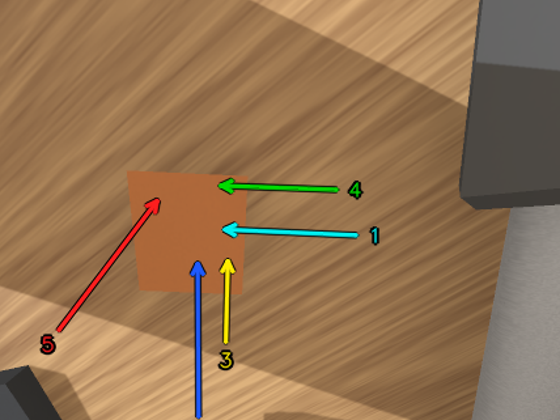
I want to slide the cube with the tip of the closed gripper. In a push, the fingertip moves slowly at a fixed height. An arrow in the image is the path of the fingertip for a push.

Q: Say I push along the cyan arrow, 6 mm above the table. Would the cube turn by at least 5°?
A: No
